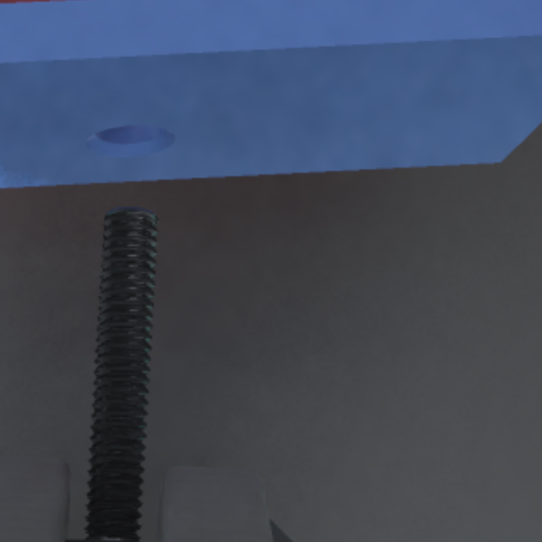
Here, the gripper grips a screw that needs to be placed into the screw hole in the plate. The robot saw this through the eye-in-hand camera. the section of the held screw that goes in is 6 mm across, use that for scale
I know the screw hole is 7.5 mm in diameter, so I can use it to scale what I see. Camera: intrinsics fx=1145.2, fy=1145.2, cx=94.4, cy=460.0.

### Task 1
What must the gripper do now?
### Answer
Swing the screw's back end 6 degrees right and 7 degrees to the far side, pivoting on its tip. Then slide it straight in.
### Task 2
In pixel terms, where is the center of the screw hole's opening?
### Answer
[130, 141]
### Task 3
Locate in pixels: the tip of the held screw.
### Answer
[131, 216]
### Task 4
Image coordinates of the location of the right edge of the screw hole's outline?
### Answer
[165, 139]
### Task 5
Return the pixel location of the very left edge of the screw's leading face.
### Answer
[104, 215]
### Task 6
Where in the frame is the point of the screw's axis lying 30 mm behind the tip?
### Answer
[114, 491]
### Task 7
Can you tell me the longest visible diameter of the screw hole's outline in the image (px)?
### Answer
69 px
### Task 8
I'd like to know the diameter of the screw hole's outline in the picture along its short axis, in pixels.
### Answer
24 px
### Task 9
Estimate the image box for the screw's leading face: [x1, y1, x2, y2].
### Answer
[104, 205, 158, 227]
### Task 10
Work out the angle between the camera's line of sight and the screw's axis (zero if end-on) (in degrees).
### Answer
67 degrees
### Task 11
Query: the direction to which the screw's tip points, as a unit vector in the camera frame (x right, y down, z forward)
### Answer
[0.06, -0.98, 0.19]
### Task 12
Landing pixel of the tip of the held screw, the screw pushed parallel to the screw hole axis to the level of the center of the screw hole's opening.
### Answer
[127, 142]
